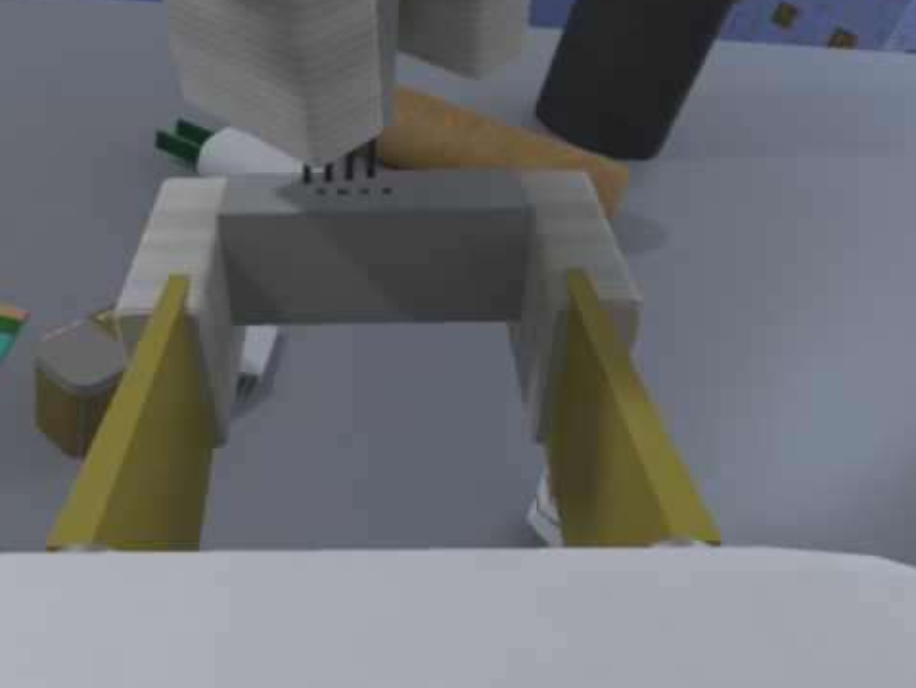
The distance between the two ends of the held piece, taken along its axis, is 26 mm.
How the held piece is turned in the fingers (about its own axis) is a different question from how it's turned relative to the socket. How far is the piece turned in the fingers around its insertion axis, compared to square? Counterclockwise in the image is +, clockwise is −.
-22°
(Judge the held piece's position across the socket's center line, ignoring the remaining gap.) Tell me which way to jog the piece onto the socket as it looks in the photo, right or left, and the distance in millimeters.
Right, 1.6 millimeters
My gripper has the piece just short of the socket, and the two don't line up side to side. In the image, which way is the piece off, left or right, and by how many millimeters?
Left, 1.6 mm
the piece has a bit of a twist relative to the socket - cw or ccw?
ccw
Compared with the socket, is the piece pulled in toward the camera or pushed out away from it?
Pulled in
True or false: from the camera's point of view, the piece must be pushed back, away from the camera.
True
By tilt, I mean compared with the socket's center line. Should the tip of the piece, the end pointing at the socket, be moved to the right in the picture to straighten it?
Yes
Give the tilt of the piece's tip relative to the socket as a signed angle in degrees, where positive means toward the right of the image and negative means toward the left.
-4°
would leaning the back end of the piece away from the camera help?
no
